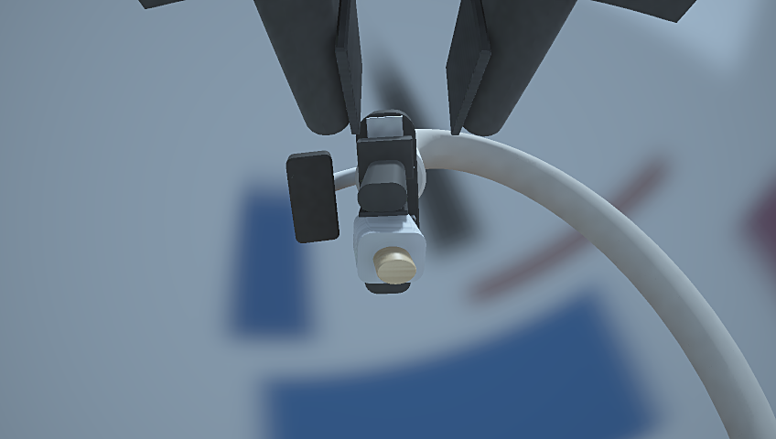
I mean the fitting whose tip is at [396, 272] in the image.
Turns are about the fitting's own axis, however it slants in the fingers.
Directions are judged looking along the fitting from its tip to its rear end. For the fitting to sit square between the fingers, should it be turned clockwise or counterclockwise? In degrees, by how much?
counterclockwise, 6°
